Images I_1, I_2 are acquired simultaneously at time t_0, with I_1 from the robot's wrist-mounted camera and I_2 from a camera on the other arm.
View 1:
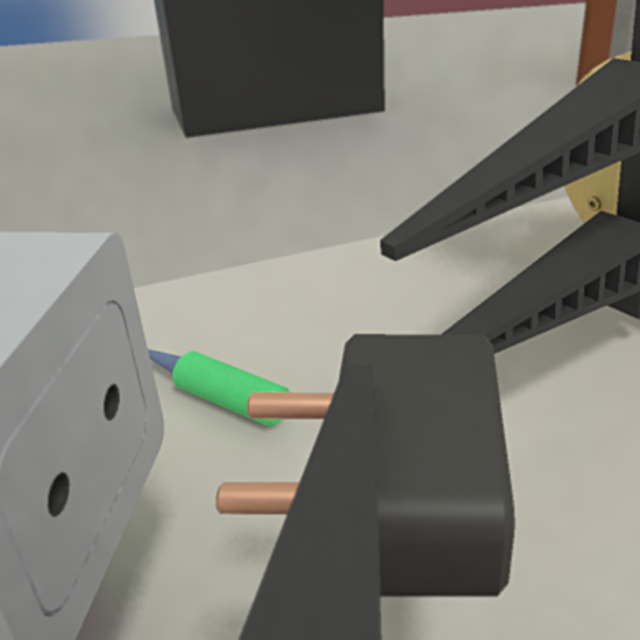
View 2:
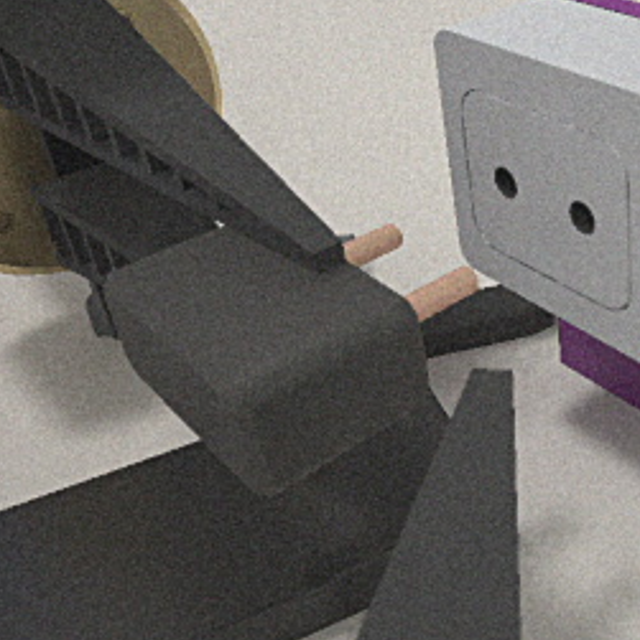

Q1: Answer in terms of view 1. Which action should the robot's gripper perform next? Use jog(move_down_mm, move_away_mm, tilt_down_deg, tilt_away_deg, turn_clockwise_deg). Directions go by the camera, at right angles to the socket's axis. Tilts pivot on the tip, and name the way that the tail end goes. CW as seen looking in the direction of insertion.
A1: jog(-0.4, 0.2, 0, 0, 0)
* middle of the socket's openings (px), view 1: [87, 444]
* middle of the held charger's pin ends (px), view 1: [235, 448]
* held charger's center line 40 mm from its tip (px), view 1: [489, 449]
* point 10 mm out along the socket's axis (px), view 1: [151, 444]
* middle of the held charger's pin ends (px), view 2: [432, 254]
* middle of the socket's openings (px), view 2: [542, 199]
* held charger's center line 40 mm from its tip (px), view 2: [185, 378]
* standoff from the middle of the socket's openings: 23.1 mm
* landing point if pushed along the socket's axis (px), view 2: [540, 199]
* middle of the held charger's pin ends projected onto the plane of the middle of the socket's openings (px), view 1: [86, 447]
